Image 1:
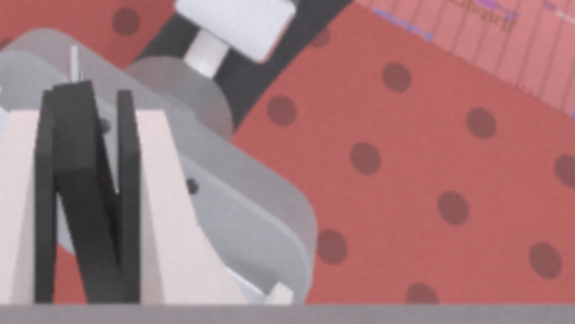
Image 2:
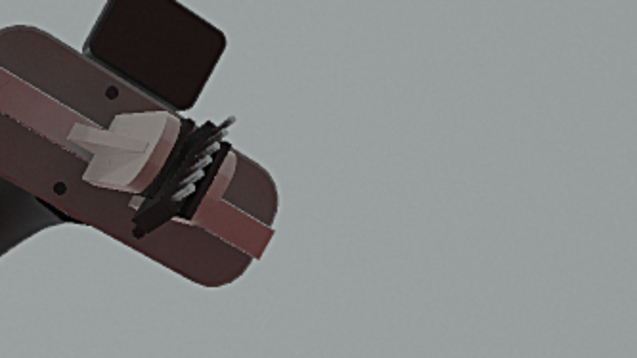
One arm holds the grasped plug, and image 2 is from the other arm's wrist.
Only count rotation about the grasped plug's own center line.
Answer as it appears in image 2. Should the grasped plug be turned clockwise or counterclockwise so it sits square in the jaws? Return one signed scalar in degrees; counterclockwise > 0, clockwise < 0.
9.4
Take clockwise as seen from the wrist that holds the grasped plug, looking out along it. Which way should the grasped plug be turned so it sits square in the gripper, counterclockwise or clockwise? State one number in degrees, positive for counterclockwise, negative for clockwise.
-9.4
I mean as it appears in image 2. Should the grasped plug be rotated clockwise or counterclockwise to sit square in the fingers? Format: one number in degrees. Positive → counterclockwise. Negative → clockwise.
9.4
